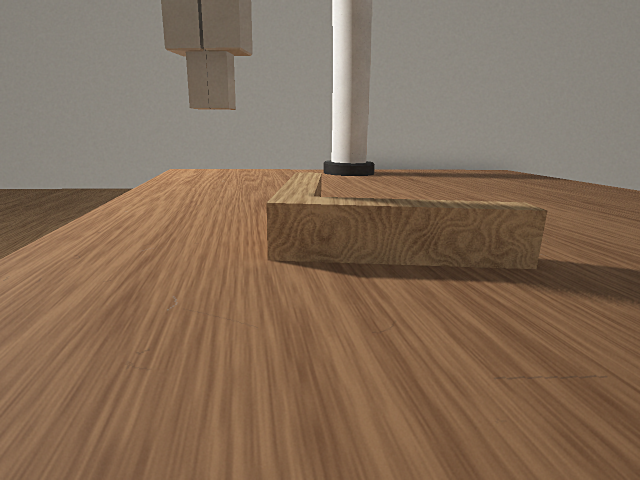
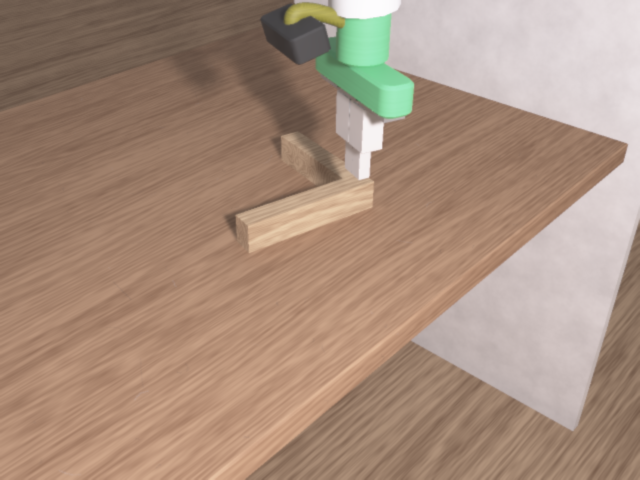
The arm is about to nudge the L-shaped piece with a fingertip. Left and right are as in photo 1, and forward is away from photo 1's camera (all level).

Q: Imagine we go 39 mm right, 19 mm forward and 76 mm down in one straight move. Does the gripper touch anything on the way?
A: Yes.
